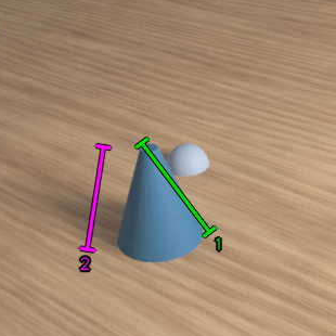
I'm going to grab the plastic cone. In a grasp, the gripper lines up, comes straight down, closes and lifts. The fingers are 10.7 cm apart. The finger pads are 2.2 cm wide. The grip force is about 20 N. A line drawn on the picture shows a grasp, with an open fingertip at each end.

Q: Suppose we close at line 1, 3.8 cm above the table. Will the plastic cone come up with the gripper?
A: Yes
